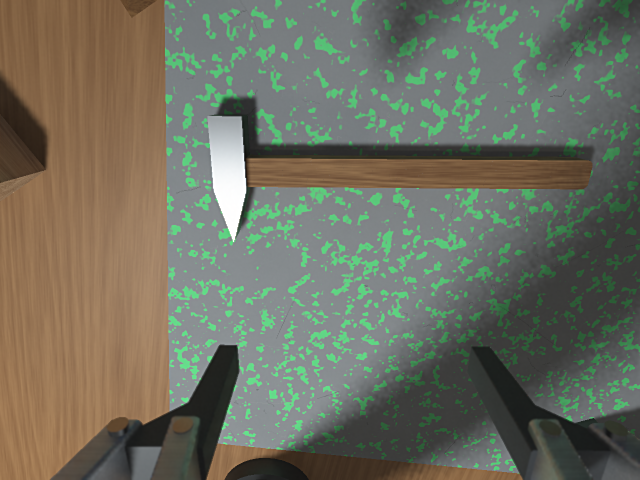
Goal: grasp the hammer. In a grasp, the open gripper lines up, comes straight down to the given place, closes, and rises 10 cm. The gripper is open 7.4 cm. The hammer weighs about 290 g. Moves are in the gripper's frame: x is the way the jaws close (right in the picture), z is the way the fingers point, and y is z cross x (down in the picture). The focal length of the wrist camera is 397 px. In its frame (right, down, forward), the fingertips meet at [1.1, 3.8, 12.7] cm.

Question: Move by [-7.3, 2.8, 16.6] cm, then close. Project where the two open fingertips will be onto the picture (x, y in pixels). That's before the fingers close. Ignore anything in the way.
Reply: [188, 247] and [288, 248]

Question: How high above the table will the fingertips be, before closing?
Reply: 1.2 cm

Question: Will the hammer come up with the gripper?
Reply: No.

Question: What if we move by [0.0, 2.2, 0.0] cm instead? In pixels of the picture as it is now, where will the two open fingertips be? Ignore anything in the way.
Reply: [243, 411] and [460, 412]

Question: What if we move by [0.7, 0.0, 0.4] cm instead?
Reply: [262, 351] and [486, 353]

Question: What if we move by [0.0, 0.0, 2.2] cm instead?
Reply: [250, 321] and [448, 322]

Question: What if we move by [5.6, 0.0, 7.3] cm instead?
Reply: [380, 266] and [531, 266]

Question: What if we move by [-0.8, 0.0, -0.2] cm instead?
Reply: [213, 361] and [446, 363]

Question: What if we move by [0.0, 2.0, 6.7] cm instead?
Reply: [268, 306] and [417, 306]

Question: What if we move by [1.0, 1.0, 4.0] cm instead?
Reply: [283, 319] and [457, 320]

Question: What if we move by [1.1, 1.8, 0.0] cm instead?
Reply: [274, 402] and [494, 404]
